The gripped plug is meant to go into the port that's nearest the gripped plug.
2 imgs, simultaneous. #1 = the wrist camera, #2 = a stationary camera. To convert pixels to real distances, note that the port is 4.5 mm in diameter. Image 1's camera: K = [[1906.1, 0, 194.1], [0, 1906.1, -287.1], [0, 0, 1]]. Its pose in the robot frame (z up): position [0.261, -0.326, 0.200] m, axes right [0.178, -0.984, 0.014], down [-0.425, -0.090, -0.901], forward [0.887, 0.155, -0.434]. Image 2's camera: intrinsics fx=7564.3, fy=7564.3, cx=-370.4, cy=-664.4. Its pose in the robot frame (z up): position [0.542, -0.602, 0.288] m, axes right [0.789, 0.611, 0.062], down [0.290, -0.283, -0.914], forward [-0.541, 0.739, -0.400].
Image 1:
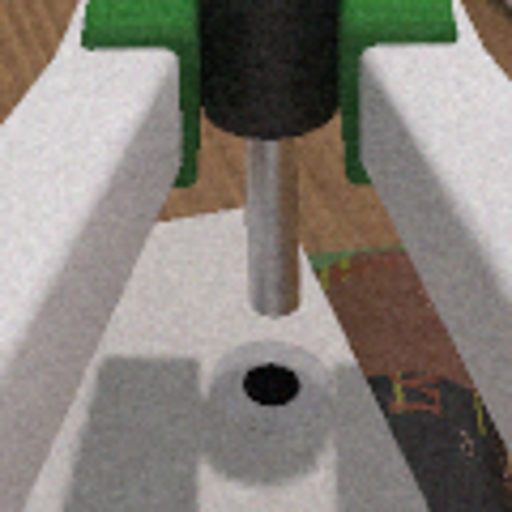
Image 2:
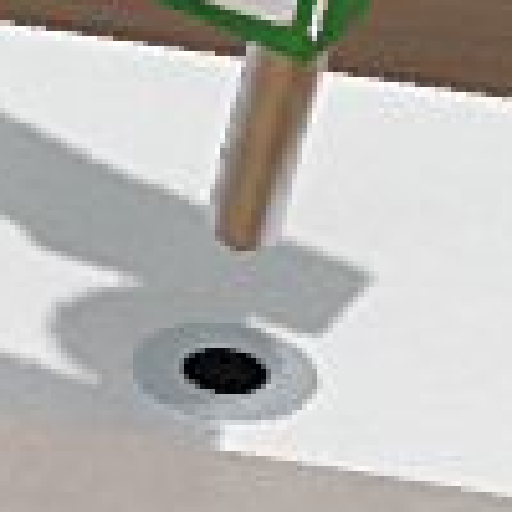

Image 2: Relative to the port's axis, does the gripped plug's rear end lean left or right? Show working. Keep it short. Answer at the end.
Tip at [240, 236]
10 mm back along its center line: [283, 67]
If it were straight, that would be at [259, 63]
The difference has a component of 24.2 px right
At about 20.04 px/mm, that's 24.2 / 20.04 = 1.2 mm
Its rear end leans asin(1.2 / 10) = 7° that way, so its tip points left
So: right
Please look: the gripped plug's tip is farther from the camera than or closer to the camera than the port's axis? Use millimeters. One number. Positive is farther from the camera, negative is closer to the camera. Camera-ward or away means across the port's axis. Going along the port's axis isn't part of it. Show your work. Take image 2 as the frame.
Image 2: tip at [240, 236], port at [225, 372]
Image 1: tip at [274, 307], port at [271, 385]
Let g be the gap along the axis, d the offset away from image 2's camera, and s the offset to the right in image 2
s ≈ 0.0 mm
In image 2 it looks 6.9 mm out along the axis: 0.86 g + 0.51 d = 6.9
In image 1 it looks 0.0 mm across the axis (right is positive): -0.91 d - 0.41 s = 0.0
Solving: g = 8.0 mm, d = 0.0 mm
So: 0.0
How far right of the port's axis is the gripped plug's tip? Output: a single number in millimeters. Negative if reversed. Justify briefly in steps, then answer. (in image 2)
Tip at [240, 236], port at [225, 372]
Gap along the axis ≈ 8.0 mm
Pushed straight in, it lands at [225, 371]
Its miss has a component of 0.2 px right
Scale that way ≈ 19.66 px/mm
Offset = 0.2 / 19.66 = 0.0 mm
So: 0.0
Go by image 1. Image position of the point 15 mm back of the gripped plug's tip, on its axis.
[270, 138]
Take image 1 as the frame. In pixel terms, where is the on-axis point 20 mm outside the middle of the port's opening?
[280, 183]
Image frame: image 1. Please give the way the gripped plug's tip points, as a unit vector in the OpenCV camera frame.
[0.03, 0.94, 0.33]
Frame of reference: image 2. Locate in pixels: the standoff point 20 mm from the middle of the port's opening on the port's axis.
[262, 28]
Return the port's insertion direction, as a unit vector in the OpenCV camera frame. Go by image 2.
[-0.06, 0.91, 0.40]
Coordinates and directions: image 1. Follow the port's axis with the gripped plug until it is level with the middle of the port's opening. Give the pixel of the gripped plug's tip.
[271, 385]
